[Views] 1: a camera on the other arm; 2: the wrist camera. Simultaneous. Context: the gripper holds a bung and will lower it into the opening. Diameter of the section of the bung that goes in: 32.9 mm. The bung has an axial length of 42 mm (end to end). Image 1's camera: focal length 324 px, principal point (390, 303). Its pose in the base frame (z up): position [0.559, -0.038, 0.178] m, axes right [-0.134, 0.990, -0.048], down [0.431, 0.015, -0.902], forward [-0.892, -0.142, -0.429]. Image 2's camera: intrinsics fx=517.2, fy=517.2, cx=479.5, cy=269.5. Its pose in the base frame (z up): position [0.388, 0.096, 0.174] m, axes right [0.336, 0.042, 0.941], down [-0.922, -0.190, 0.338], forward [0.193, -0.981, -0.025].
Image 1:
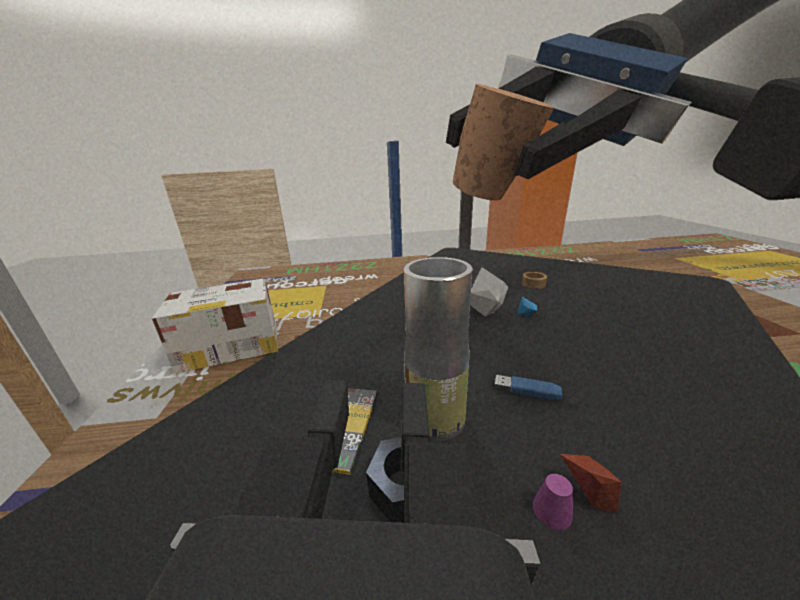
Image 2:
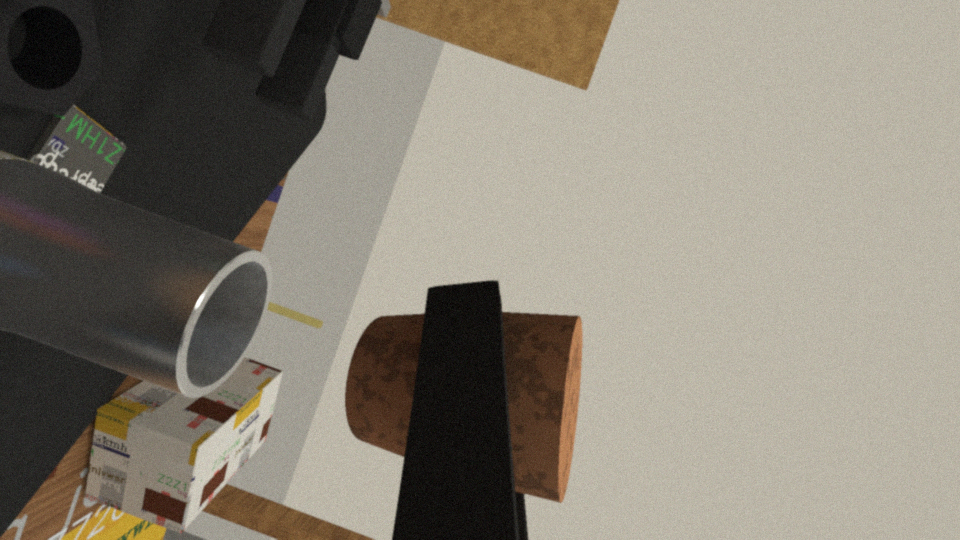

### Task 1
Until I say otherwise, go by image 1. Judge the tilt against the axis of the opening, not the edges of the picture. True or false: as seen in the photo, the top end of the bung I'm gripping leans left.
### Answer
False

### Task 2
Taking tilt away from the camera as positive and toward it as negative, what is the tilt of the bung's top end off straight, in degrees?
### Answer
-11°

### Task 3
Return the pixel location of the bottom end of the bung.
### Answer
(477, 189)

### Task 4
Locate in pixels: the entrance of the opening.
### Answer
(437, 267)

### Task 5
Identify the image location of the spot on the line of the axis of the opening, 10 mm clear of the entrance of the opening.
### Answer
(437, 250)

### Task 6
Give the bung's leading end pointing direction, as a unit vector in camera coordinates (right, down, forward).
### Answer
[-0.22, 0.75, 0.62]

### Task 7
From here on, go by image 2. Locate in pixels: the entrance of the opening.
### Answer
(231, 323)

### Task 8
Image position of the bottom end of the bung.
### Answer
(377, 377)

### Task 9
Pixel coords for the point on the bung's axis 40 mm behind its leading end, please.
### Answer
(563, 404)

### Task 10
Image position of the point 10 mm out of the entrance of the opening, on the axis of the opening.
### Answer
(267, 337)

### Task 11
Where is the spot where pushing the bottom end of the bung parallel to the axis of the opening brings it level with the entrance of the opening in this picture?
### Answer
(195, 310)

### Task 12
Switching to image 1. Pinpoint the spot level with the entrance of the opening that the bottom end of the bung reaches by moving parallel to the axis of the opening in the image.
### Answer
(472, 268)

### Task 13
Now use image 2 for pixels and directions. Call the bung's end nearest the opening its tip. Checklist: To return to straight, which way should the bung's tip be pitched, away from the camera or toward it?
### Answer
The tip should be pitched 18° toward the camera.

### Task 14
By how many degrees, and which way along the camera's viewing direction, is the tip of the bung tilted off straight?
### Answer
18° away from the camera
